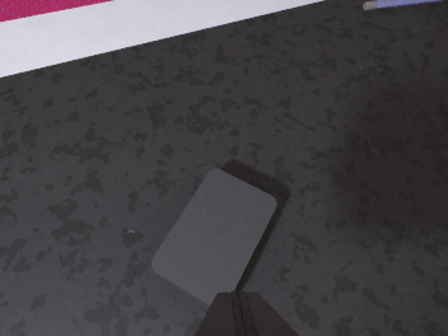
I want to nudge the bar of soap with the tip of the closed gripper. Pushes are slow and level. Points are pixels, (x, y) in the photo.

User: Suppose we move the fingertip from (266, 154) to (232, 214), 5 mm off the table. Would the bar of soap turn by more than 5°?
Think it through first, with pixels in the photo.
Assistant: In the photo, it goes mostly down.
The center of mass is at (216, 237).
The push's line passes through the center of mass.
Pushing down, through the center of mass, slides it with almost no turn.
Answer: No
